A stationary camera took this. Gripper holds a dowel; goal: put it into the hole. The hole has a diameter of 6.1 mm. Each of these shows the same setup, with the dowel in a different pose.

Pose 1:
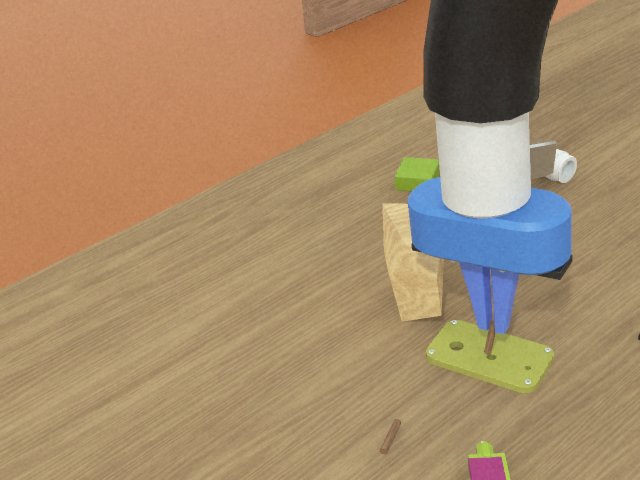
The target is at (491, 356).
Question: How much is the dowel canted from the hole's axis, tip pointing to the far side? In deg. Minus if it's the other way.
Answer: 3
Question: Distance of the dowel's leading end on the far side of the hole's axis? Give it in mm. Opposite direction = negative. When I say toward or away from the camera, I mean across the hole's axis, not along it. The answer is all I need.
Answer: 1.9
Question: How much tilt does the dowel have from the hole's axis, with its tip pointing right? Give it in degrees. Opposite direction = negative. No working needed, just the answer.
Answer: -8
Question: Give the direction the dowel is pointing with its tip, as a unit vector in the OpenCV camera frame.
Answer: [-0.04, 0.79, 0.61]

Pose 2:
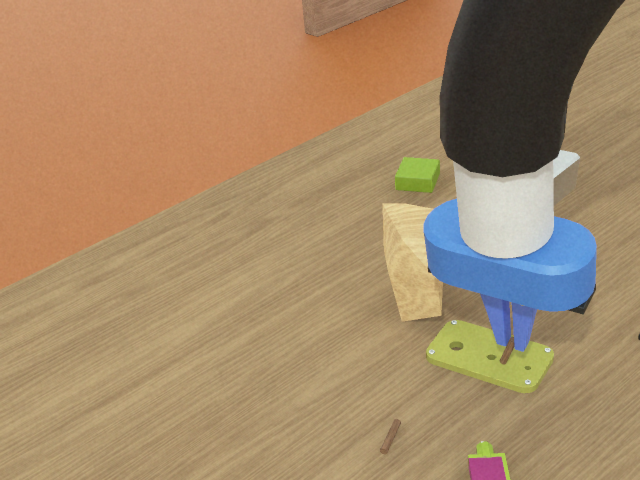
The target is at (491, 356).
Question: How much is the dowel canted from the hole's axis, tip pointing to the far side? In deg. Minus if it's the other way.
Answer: 17
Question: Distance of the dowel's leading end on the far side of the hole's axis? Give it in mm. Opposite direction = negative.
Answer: -6.8
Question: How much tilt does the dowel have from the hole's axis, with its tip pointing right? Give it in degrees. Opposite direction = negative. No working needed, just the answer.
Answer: -13
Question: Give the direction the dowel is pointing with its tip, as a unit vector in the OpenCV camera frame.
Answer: [-0.09, 0.62, 0.78]

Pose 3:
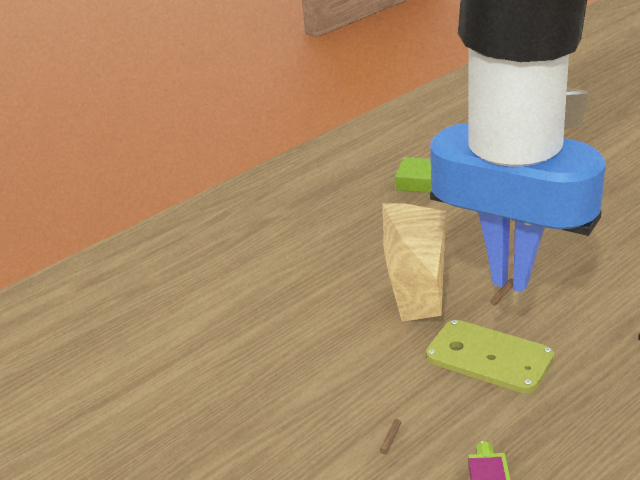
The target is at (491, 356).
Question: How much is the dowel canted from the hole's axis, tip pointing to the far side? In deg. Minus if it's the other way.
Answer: 20
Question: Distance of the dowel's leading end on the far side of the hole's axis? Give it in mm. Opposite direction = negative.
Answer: 1.7
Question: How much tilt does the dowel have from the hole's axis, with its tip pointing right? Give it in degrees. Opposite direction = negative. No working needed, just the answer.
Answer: -24
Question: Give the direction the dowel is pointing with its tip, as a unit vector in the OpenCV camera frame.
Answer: [-0.28, 0.53, 0.80]

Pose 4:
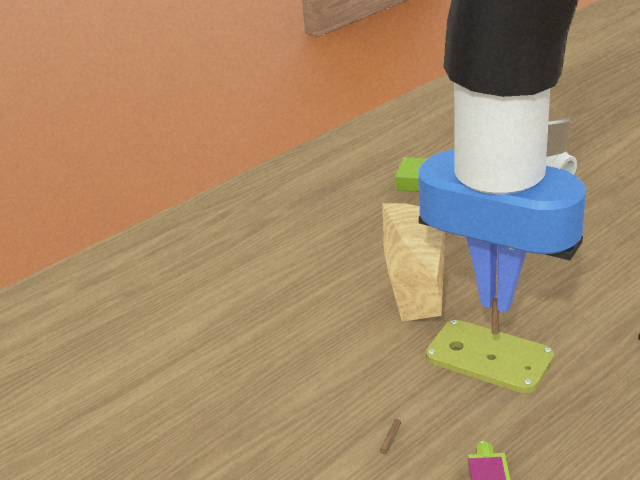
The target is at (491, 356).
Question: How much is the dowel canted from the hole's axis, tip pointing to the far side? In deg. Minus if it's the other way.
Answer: 0
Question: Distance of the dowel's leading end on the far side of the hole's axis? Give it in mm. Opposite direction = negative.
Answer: 2.6
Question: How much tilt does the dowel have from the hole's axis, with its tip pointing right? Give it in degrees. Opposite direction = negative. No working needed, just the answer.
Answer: 0
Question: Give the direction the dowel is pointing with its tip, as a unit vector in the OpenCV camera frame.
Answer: [0.08, 0.84, 0.54]

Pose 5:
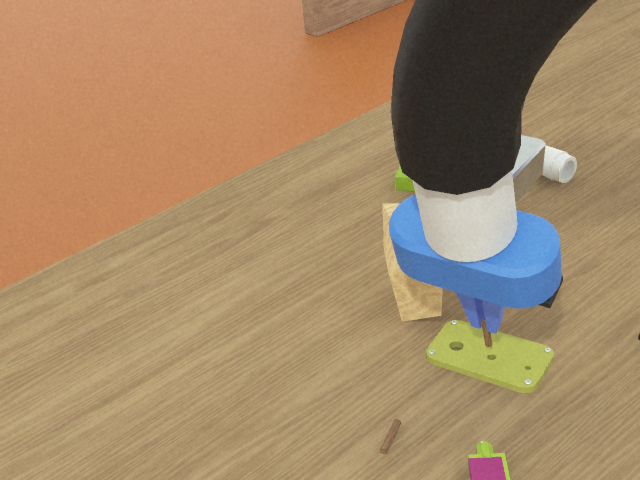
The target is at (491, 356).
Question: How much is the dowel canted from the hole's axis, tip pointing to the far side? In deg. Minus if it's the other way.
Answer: 17
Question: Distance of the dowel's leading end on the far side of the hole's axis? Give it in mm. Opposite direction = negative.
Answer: 1.7
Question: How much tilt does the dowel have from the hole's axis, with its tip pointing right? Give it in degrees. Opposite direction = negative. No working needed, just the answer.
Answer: 6
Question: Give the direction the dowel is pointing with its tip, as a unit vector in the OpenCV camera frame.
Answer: [0.23, 0.63, 0.74]

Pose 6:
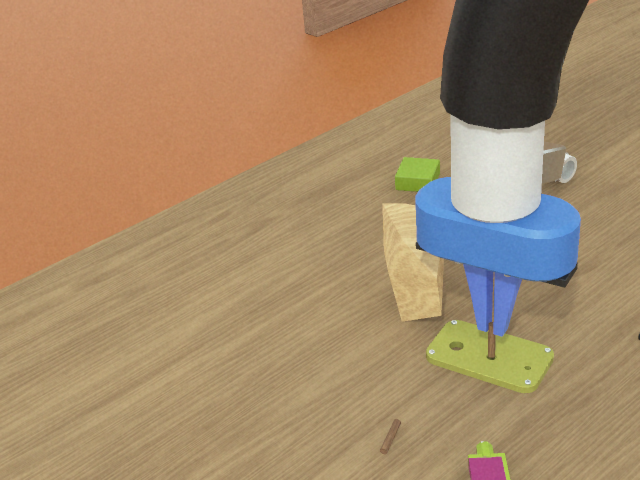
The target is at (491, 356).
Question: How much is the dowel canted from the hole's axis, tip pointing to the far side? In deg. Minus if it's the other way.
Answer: 0
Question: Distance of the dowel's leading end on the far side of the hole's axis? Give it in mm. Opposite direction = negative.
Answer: 0.0
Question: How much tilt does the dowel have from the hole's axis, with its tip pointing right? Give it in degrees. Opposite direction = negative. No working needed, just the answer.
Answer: 0
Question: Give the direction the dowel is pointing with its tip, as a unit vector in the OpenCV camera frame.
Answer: [0.08, 0.84, 0.54]

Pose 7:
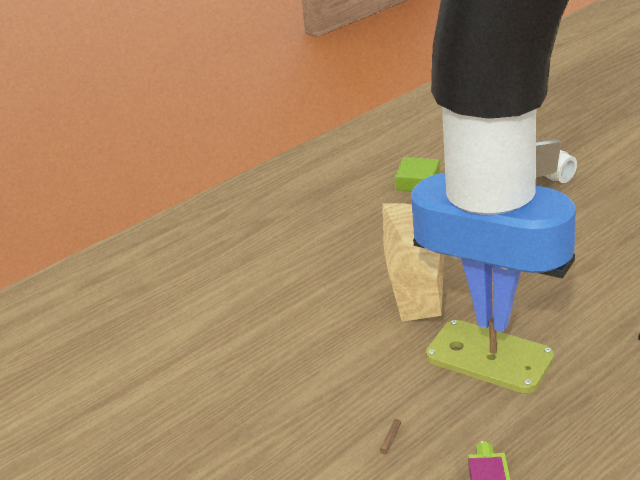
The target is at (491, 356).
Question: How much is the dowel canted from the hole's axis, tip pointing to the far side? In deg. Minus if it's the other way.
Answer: 1
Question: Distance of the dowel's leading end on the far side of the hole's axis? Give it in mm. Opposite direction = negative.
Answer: 0.4
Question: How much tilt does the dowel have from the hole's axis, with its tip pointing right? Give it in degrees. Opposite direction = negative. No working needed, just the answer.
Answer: 2
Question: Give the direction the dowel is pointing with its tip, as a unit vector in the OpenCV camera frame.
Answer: [0.13, 0.83, 0.55]

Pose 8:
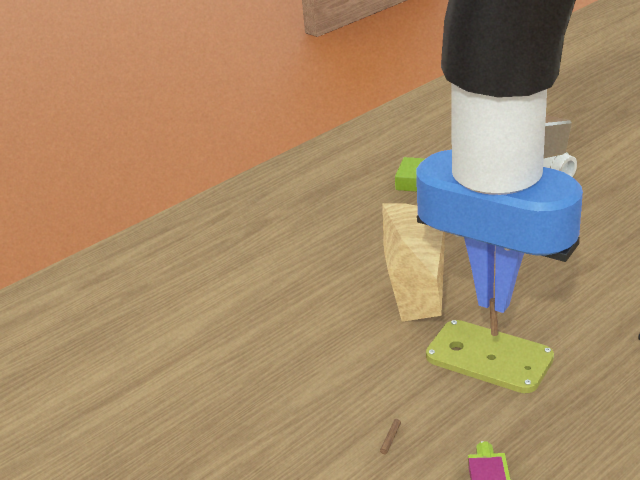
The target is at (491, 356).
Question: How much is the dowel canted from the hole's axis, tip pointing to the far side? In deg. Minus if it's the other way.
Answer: -4
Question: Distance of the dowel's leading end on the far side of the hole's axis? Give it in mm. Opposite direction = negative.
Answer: 1.4
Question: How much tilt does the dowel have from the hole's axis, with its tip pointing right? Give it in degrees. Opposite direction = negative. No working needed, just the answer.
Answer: 3
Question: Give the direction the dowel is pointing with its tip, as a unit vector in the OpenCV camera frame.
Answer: [0.13, 0.88, 0.47]
